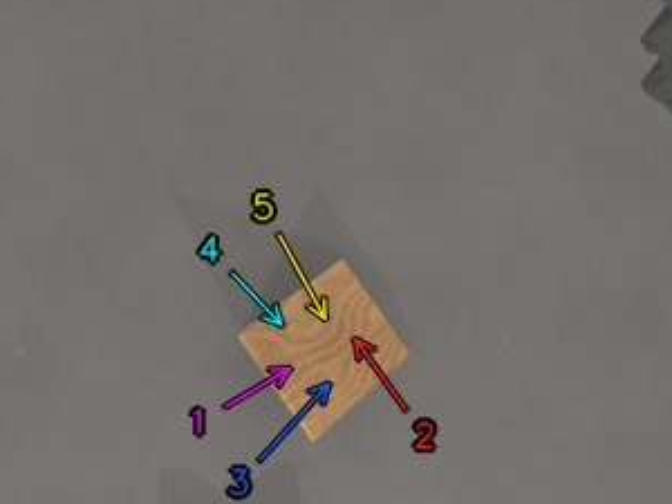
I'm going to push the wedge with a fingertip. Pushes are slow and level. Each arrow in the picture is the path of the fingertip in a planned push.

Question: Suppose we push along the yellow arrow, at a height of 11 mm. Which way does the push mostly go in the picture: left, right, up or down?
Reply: down

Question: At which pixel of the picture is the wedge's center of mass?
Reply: (312, 354)

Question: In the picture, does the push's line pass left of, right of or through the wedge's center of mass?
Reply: Right of it

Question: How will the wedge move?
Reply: It slides, and turns clockwise by about 25° (seen from above).
